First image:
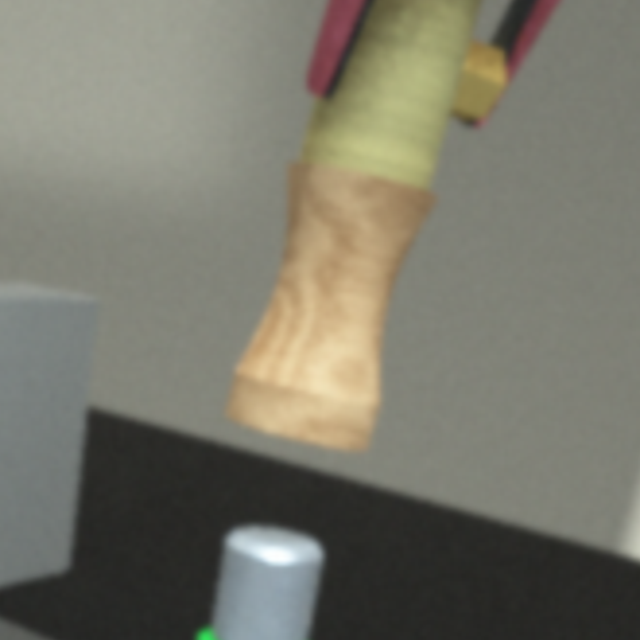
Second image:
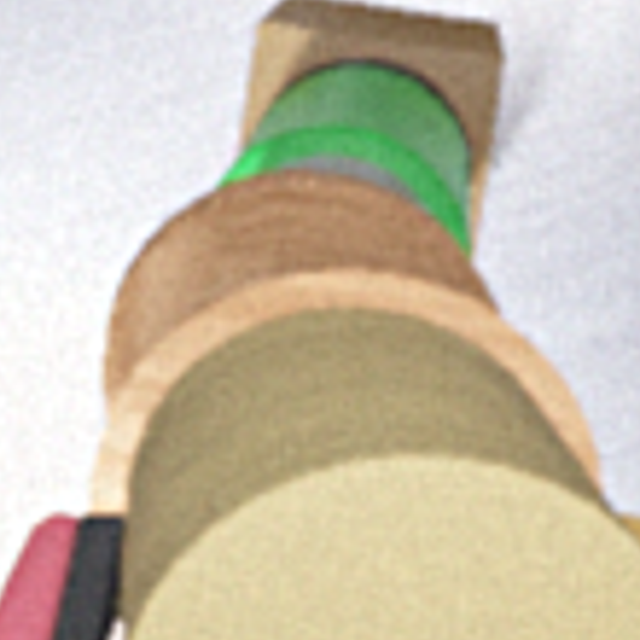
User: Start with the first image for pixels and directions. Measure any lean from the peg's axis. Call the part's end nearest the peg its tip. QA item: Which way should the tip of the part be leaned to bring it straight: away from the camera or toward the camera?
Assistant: The tip should be leaned 5° away from the camera.

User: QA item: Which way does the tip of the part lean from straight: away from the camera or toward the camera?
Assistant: The tip leans 5° toward the camera.

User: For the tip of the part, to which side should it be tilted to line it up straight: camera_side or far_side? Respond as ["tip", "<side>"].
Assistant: ["tip", "far_side"]

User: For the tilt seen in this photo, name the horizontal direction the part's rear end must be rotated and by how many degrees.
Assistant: Left, 5°

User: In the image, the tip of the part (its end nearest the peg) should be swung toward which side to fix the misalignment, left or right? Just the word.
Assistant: right

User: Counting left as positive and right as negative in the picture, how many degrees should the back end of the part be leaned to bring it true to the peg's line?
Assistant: 5°
